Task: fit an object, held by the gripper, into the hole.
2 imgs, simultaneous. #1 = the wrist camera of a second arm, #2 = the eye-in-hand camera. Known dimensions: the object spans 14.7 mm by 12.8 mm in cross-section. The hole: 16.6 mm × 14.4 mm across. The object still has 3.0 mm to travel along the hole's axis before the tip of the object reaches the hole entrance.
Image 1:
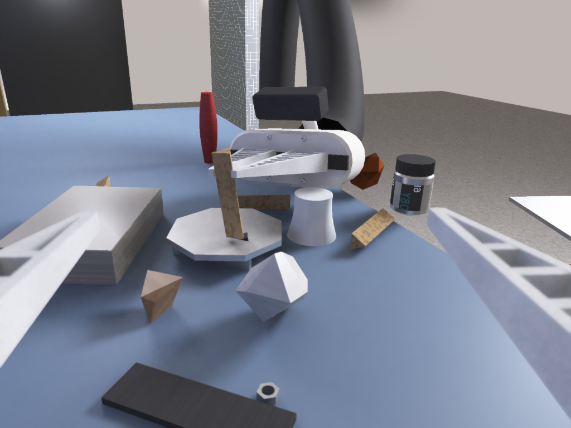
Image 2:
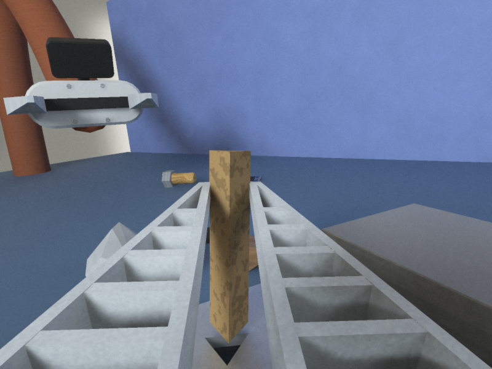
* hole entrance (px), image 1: (241, 236)
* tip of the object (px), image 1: (237, 235)
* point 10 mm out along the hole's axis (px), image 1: (241, 224)
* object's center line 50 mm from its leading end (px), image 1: (227, 172)
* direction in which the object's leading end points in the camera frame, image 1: [0.10, 0.90, 0.43]
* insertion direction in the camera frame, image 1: [-0.02, 0.92, 0.39]
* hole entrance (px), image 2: (226, 344)
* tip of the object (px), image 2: (228, 328)
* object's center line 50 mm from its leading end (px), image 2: (229, 196)
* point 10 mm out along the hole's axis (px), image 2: (224, 320)
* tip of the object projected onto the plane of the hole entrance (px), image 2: (229, 335)
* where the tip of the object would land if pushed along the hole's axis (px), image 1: (237, 239)
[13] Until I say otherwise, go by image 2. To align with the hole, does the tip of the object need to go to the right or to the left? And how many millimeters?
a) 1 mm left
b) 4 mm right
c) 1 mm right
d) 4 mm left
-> a
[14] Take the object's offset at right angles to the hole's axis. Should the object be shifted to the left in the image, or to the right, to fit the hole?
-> It should be shifted to the left.
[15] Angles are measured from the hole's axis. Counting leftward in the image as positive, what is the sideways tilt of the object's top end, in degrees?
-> -6°
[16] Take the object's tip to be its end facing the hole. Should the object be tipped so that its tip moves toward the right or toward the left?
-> Its tip should move toward the right.
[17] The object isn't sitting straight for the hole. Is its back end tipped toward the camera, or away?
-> Away
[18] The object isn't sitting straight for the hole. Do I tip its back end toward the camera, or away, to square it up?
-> Toward
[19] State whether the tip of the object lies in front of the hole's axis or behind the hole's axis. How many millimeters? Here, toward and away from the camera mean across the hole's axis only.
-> behind, 4 mm
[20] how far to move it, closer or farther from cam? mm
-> closer, 4 mm
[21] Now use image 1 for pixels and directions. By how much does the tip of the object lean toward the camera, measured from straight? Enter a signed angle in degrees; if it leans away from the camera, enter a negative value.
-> -2°
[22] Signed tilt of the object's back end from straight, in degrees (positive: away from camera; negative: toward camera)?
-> -2°
